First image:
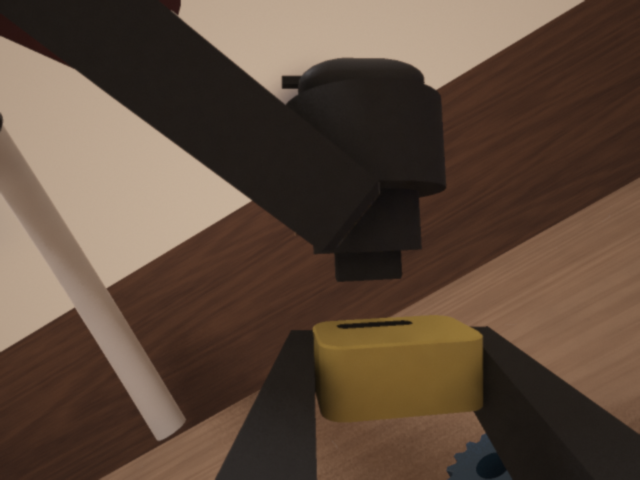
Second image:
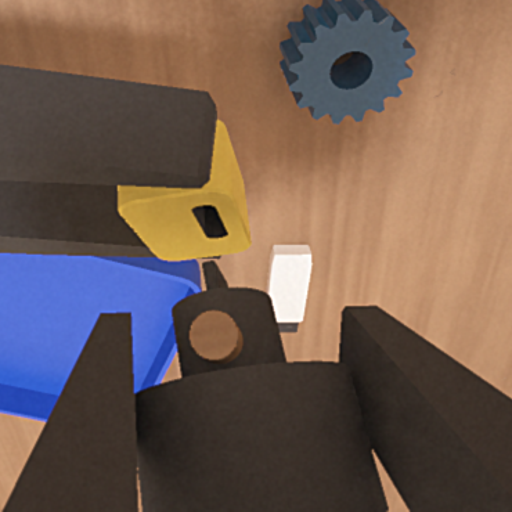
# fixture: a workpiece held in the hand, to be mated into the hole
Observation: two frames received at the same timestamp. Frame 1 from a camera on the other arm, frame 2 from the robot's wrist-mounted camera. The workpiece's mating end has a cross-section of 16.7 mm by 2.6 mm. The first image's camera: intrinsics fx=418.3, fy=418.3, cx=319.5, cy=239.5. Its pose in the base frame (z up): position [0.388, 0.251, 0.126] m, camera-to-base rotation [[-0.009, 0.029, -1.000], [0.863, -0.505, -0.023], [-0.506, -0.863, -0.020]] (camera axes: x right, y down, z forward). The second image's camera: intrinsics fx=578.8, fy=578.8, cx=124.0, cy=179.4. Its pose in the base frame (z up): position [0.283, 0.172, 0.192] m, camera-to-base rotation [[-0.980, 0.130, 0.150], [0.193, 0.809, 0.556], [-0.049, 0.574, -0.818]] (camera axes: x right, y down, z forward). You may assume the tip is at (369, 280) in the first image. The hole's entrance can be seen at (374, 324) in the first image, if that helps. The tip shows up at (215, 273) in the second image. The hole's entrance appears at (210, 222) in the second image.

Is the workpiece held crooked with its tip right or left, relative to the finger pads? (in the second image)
Left
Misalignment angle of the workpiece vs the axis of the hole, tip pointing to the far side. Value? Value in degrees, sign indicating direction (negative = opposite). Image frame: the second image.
1
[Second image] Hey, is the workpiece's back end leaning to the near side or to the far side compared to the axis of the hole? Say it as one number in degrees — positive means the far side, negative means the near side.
-1
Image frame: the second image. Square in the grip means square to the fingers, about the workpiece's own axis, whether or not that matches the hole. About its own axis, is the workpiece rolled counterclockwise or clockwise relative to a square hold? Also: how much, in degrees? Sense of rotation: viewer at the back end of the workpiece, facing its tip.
Counterclockwise, 17°
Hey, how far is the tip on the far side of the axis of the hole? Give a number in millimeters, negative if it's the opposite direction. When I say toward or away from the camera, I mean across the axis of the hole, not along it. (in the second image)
-1.1
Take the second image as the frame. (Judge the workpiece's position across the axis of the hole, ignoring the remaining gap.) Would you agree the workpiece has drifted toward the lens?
Yes
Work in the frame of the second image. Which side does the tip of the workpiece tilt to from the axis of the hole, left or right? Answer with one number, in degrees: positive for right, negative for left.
-5
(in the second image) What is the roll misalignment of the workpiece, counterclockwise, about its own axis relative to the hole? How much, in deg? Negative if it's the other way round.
0
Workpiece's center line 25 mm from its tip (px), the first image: (364, 179)
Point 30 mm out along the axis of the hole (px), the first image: (371, 203)
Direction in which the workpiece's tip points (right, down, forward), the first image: [0.04, 1.00, -0.04]
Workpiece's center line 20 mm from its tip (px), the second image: (235, 378)
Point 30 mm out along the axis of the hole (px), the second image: (226, 374)
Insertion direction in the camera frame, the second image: [-0.03, -0.89, 0.45]
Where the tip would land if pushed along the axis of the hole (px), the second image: (210, 220)
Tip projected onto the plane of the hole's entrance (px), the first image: (370, 324)
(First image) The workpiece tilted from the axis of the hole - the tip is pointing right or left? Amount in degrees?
Right, 1°
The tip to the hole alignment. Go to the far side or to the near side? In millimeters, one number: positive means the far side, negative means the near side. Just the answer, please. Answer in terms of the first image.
0.2
